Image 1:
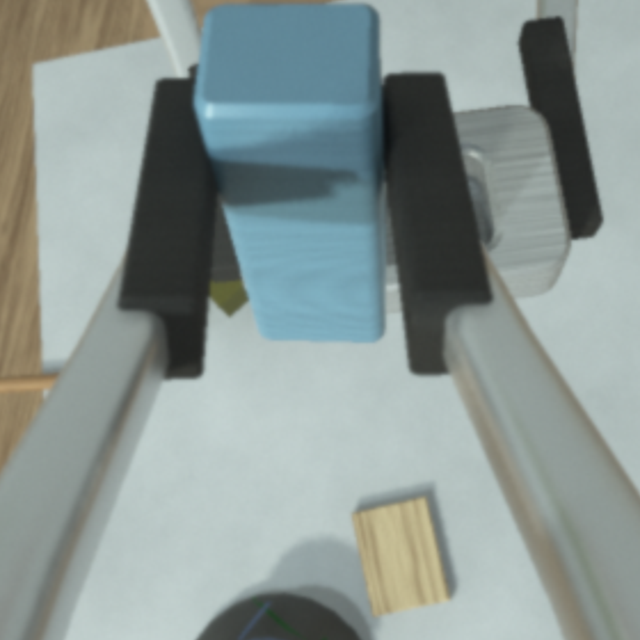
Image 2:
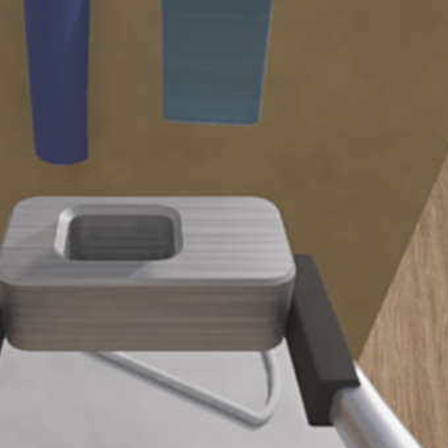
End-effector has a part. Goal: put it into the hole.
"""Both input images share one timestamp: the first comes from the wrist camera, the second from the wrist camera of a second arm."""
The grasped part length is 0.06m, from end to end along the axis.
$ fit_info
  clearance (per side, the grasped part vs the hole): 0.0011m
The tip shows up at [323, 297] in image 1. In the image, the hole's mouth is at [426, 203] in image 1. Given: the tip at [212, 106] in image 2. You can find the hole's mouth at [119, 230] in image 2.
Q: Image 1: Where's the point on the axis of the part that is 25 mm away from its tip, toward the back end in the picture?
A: [311, 216]
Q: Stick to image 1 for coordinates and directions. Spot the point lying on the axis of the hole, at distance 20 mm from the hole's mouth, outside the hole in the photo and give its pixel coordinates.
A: [428, 158]
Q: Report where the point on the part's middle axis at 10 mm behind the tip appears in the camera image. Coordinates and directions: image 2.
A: [214, 56]
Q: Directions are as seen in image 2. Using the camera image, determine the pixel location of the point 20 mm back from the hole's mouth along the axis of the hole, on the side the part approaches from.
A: [116, 128]
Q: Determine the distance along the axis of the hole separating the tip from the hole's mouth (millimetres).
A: 17
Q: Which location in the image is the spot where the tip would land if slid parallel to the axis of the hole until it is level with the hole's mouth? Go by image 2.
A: [207, 184]
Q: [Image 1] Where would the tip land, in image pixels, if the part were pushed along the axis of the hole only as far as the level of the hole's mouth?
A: [330, 323]
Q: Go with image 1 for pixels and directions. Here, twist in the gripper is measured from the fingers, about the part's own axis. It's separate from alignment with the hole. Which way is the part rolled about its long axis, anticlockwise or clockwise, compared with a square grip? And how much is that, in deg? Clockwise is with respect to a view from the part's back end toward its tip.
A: 4° clockwise
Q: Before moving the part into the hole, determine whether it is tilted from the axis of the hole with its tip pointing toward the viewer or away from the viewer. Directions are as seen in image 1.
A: Toward
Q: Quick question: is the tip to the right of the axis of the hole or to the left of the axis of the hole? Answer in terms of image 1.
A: Left
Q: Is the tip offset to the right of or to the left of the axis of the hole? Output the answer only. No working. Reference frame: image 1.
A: Left
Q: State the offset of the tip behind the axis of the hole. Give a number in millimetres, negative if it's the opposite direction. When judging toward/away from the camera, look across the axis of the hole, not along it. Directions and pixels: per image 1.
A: -18
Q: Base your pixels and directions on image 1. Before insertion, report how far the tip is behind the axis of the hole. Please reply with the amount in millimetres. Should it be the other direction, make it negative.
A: -18
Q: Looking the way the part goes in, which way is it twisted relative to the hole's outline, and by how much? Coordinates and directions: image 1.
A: Clockwise, 8°
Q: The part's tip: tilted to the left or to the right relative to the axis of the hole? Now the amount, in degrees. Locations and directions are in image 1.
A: 1° left
